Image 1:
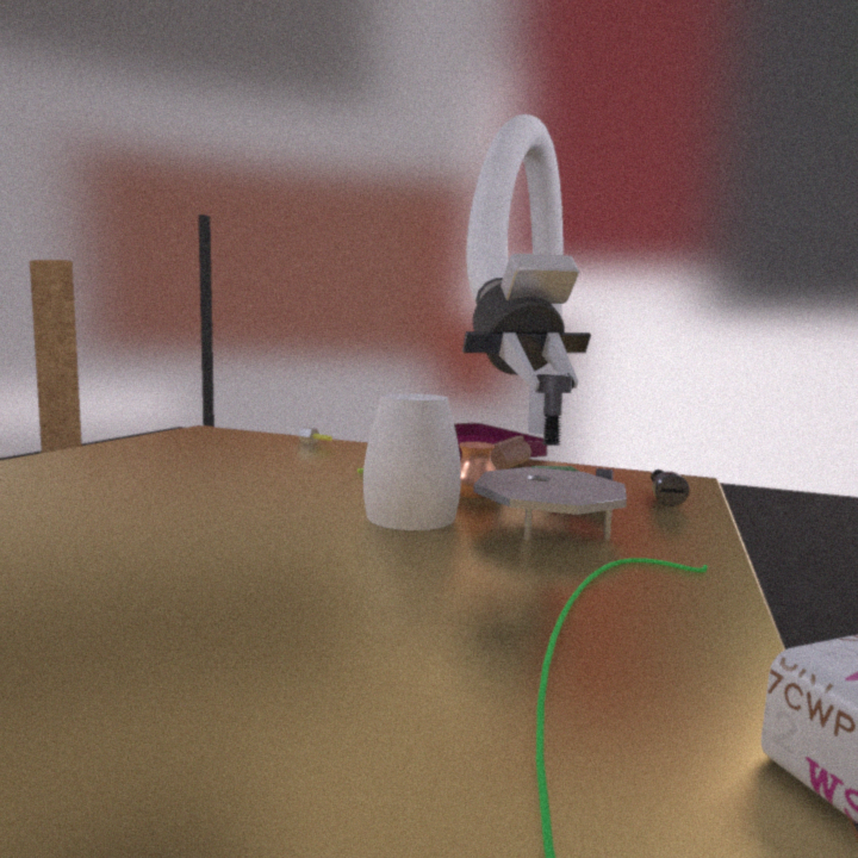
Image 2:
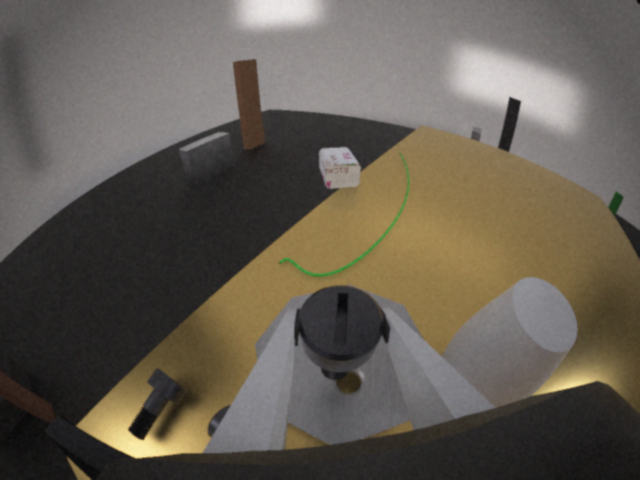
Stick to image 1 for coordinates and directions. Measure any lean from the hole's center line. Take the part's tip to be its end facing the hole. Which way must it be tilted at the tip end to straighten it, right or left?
left
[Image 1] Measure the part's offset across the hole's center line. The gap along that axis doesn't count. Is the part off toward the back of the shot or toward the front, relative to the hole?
Toward the back
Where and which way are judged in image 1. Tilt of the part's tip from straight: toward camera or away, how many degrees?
Toward, 4°
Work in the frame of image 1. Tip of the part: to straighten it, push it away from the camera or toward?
Away
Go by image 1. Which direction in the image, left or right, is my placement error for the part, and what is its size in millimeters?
Right, 9 mm
